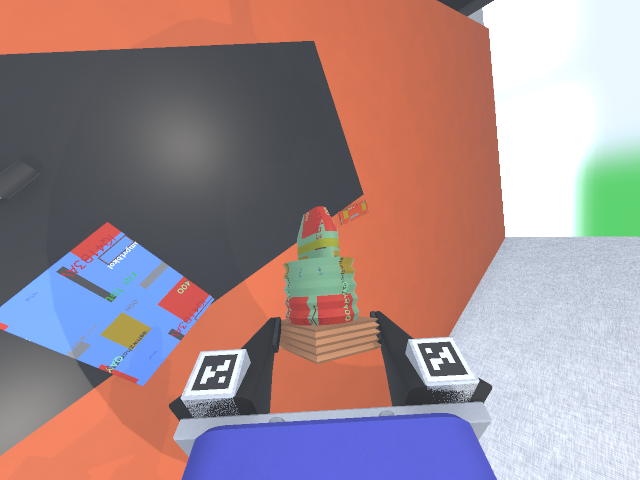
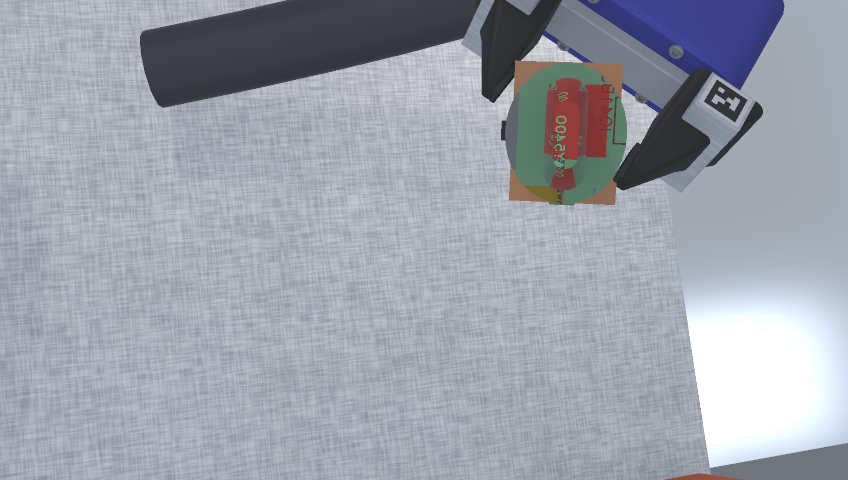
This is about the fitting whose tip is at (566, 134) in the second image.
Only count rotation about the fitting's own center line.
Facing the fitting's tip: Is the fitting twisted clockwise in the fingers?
No

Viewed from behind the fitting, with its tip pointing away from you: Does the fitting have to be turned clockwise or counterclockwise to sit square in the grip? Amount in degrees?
Counterclockwise, 32°
